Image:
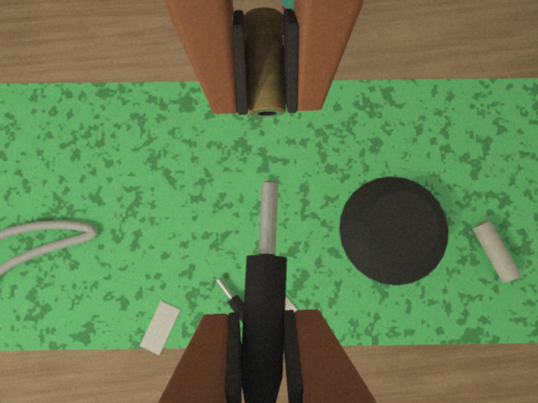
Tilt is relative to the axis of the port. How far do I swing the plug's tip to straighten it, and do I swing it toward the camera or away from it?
11°, toward the camera
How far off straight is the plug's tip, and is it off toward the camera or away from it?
11°, away from the camera
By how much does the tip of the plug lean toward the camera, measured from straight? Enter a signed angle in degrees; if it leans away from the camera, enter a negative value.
-11°
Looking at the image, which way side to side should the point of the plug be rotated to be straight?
Left
